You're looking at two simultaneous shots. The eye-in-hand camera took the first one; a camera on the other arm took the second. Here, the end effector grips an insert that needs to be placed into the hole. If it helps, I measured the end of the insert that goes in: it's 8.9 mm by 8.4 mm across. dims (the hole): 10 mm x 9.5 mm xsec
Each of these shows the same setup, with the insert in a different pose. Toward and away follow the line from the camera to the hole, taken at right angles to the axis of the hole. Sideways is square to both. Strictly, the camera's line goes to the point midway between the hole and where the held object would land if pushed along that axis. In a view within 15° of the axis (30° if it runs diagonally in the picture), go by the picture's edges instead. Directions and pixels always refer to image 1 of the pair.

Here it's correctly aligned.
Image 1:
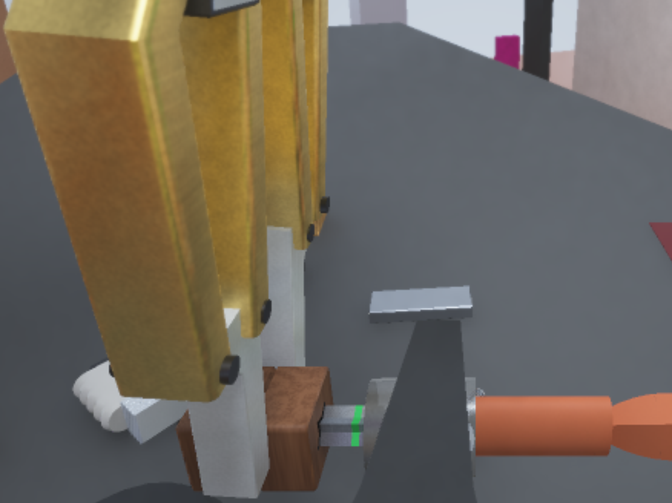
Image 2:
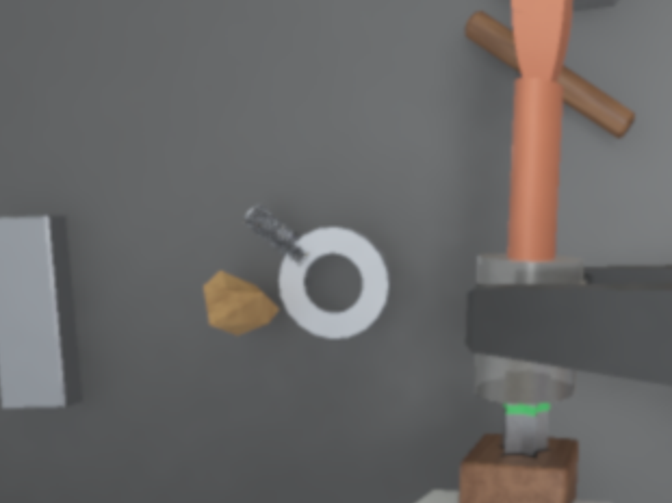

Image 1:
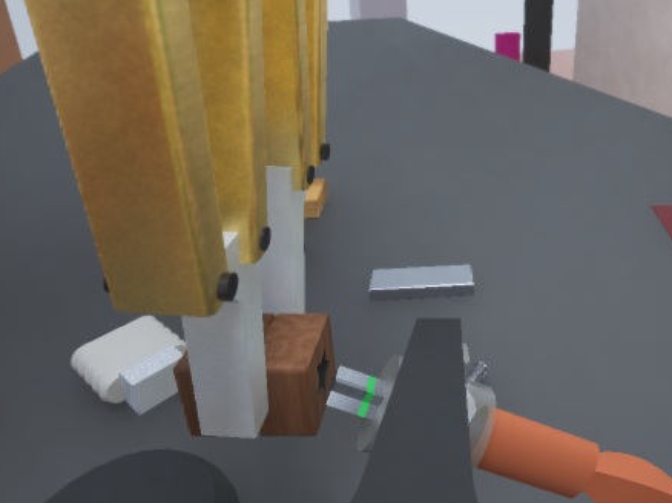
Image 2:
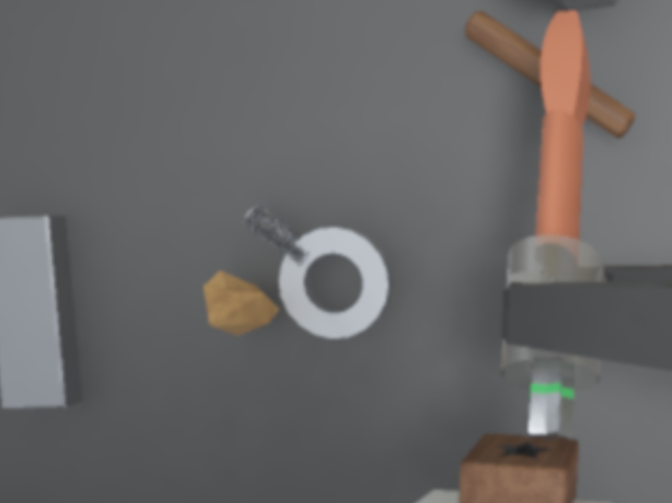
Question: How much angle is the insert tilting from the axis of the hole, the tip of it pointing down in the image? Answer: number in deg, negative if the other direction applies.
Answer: -17
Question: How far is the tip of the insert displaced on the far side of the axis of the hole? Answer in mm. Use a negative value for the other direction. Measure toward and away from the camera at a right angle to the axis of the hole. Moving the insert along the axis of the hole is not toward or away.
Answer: -4
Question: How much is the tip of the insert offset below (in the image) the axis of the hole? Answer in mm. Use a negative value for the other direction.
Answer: 3

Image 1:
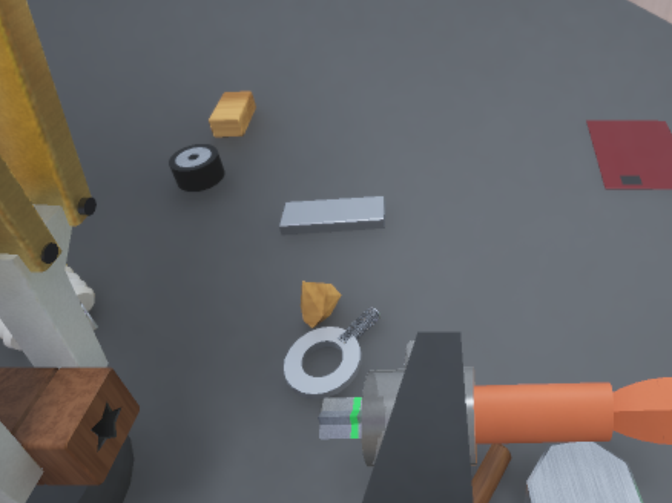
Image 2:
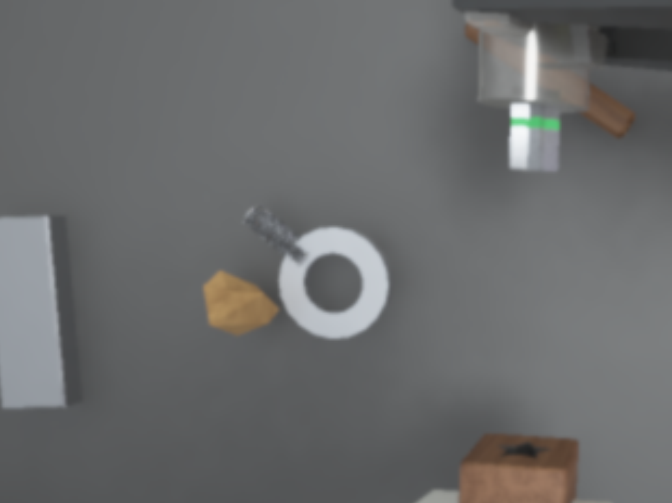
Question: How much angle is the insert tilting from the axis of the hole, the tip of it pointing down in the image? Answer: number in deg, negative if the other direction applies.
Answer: 1
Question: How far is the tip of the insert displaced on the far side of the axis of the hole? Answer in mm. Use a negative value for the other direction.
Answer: -3
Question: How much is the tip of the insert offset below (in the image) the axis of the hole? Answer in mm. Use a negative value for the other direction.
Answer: -1

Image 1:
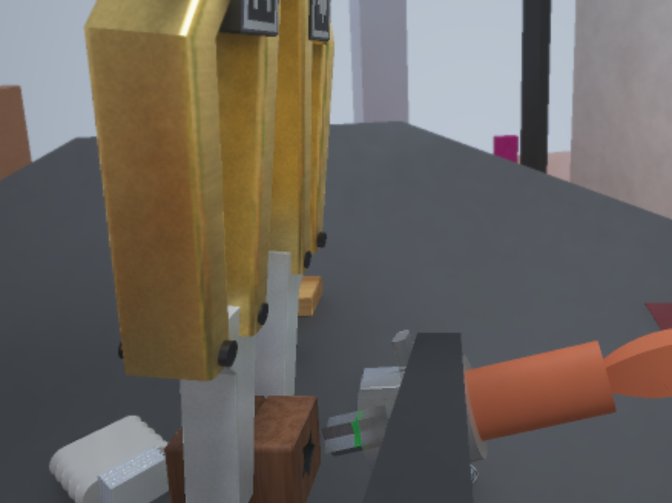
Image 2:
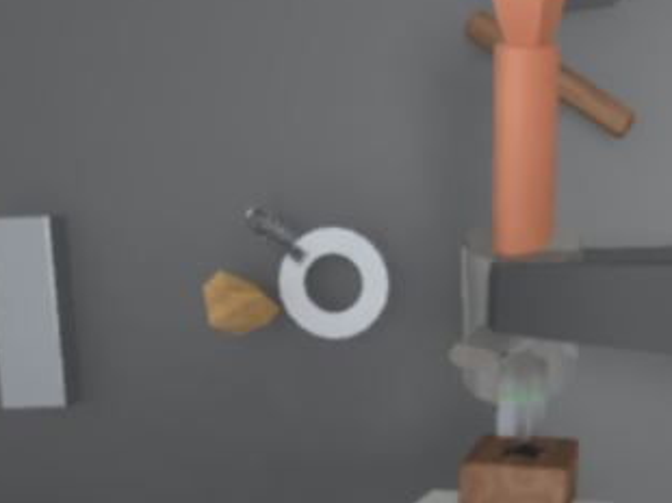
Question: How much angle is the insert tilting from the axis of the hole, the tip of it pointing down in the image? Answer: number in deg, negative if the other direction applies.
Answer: 11
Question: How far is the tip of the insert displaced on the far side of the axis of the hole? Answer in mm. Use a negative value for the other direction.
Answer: -3
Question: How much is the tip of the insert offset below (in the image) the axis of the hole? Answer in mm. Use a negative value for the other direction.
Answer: -4

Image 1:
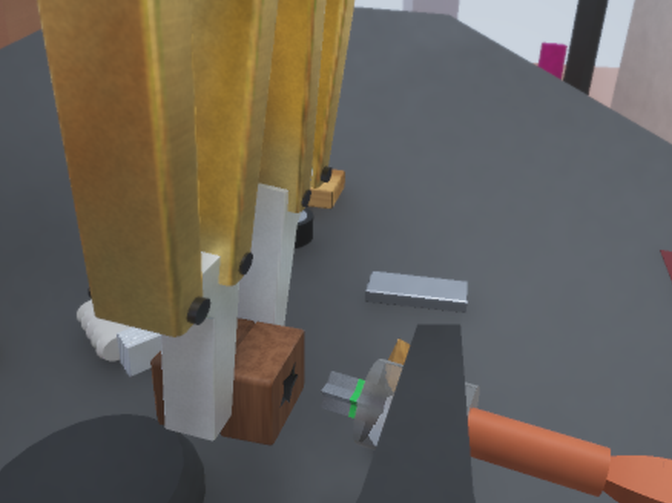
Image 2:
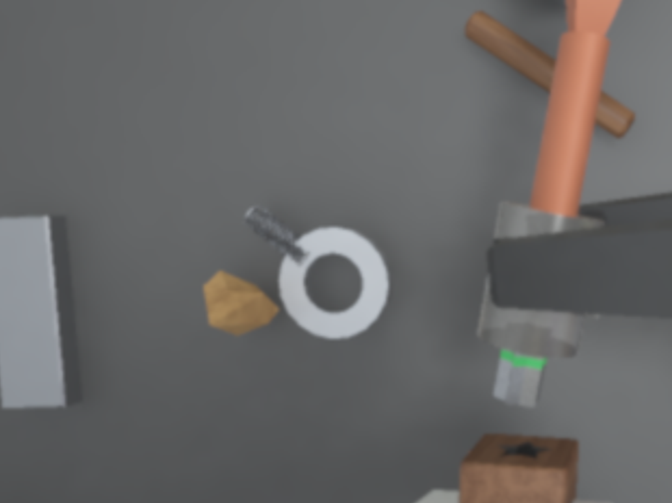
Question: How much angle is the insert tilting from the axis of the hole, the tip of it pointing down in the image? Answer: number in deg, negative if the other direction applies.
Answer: -6
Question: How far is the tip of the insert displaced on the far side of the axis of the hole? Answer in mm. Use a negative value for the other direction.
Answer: 1
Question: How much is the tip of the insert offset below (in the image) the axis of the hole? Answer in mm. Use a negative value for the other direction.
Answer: -1
